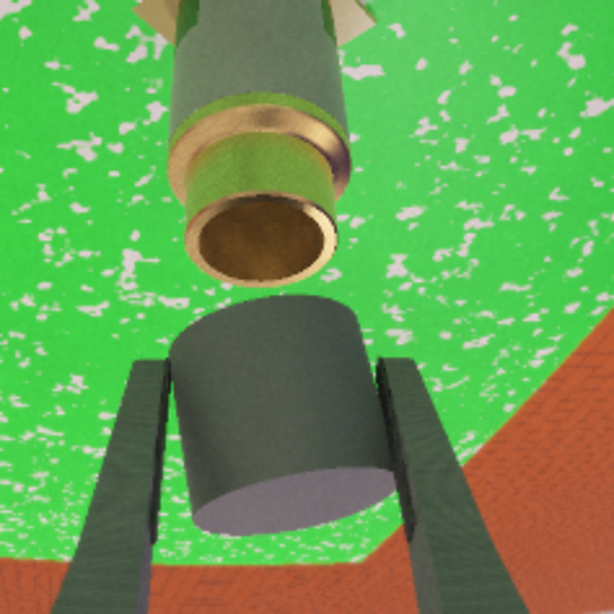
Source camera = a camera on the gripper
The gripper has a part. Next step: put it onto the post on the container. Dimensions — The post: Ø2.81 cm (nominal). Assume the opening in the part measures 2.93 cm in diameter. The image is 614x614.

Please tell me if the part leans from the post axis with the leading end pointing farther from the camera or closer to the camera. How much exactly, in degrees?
Closer, 6 degrees
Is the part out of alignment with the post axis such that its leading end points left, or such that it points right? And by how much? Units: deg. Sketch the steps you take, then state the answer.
Leading end at (264, 342)
20 mm back along its center line: (286, 453)
If it were straight, that would be at (266, 449)
The difference has a component of 19.9 px right
At about 6.41 px/mm, that's 19.9 / 6.41 = 3.1 mm
Its back end leans asin(3.1 / 20) = 9° that way, so its leading end points left
Answer: Left, 9 degrees
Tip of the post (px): (261, 244)
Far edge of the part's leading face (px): (263, 381)
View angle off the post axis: 51 degrees
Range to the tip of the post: 16.6 cm
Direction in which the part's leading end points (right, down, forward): [-0.16, -0.77, 0.61]
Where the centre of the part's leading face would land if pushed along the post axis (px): (261, 246)
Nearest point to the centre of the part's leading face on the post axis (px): (263, 340)
